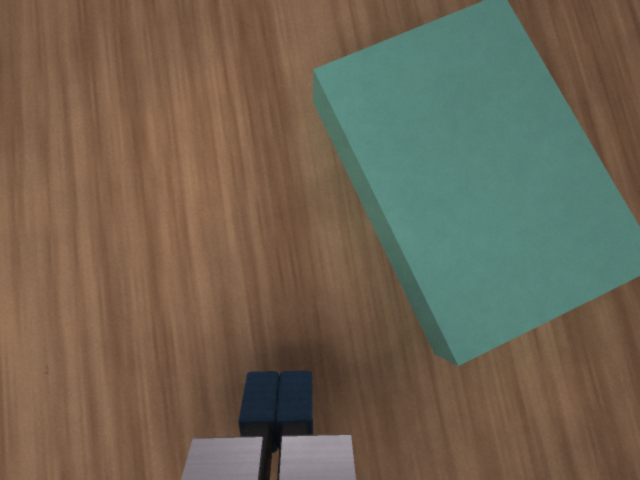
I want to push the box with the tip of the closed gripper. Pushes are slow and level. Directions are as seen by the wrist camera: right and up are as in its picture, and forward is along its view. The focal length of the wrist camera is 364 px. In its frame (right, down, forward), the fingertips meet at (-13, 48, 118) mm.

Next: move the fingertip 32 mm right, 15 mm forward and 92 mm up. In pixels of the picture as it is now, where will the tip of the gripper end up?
(371, 119)

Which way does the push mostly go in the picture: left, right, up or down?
up

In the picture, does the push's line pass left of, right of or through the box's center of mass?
Left of it

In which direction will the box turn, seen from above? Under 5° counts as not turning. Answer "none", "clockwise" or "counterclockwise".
clockwise
